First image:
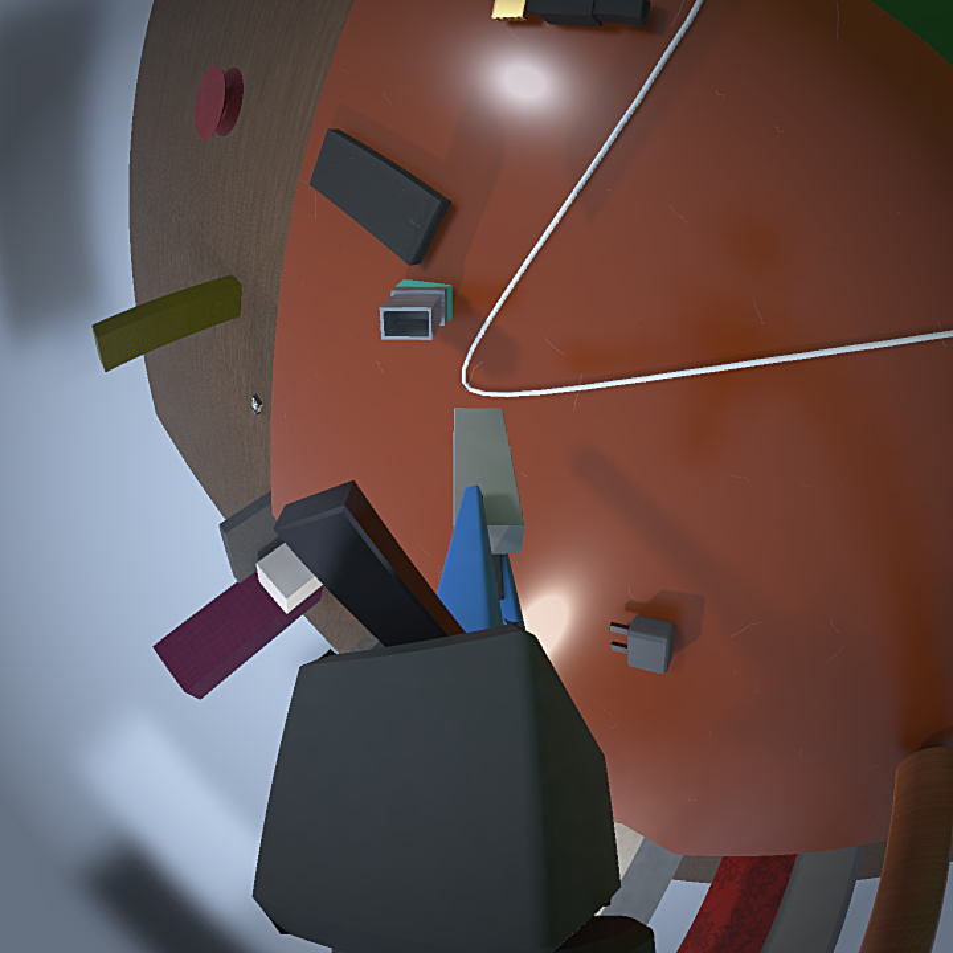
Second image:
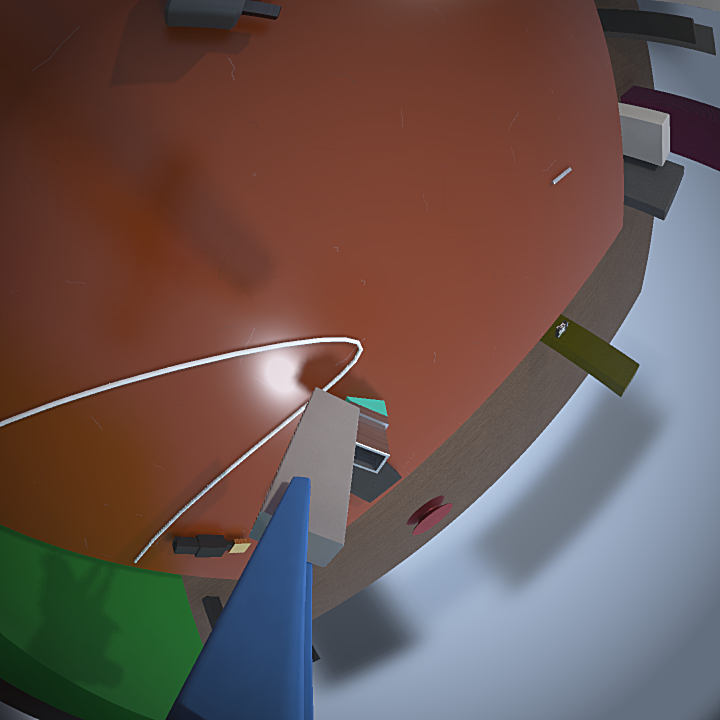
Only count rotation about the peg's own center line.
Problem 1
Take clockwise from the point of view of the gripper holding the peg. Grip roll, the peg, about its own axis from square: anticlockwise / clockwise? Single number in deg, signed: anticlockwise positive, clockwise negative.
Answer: -24
